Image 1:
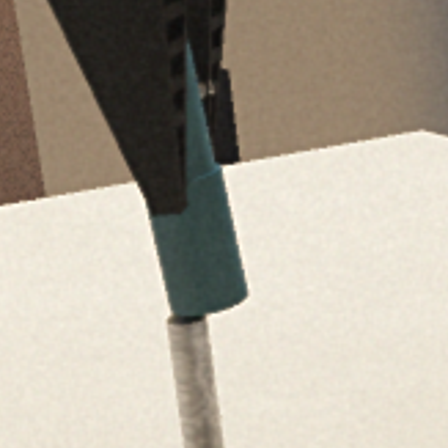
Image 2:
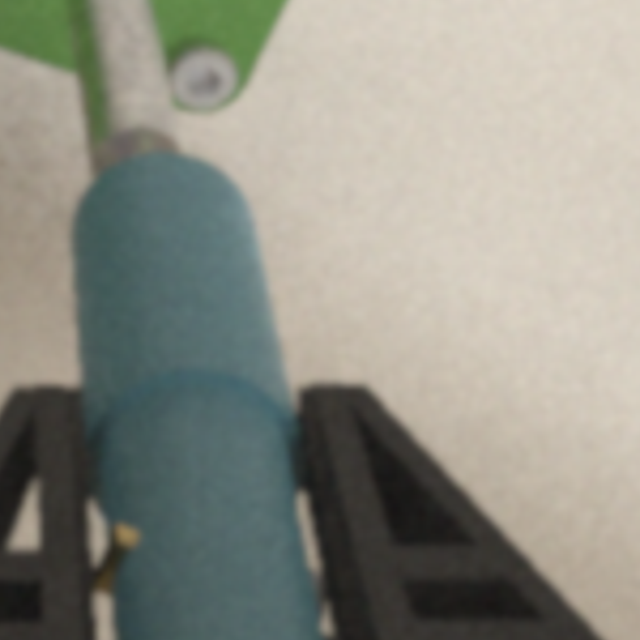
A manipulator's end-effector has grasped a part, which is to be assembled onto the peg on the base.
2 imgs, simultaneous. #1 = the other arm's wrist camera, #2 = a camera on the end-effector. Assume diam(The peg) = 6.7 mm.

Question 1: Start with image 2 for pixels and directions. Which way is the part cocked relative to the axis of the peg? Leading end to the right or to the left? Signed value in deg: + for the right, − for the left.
2
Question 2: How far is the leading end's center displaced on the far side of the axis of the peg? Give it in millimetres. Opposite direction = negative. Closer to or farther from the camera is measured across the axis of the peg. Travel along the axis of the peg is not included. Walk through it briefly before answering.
Image 2: leading end at [162, 233], peg at [140, 181]
Image 1: leading end at [209, 302], peg at [185, 310]
Let g be the gap along the axis, d the offset away from image 2's camera, and s the offset to the right in image 2
s ≈ 0.9 mm
In image 2 it looks 3.5 mm out along the axis: 0.62 g + 0.78 d = 3.5
In image 1 it looks 0.7 mm out along the axis: 0.96 g - 0.03 d + 0.27 s = 0.7
Solving: g = 0.6 mm, d = 4.0 mm
=> 4.0
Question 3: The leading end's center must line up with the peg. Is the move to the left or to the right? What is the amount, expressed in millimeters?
0.9 mm left
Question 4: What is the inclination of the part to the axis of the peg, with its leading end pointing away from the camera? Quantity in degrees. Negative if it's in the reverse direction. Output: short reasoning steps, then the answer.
If it were straight, the part would be seen about 40° from end-on
It's seen about 35° from end-on
Its tail end leans 40 - 35 = 5° nearer to the camera, so its leading end points further from the camera
=> 5
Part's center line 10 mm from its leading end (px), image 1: [196, 243]
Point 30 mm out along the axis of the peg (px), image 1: [159, 126]
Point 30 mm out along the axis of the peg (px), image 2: [207, 559]
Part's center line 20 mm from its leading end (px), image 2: [192, 450]
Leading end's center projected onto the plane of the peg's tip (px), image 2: [161, 227]
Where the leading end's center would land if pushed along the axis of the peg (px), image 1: [210, 306]
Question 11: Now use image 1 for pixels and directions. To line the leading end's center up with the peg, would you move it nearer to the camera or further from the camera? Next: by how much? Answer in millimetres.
0.4 mm nearer
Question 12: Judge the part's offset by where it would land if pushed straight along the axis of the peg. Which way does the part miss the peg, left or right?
right
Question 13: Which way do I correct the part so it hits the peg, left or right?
left
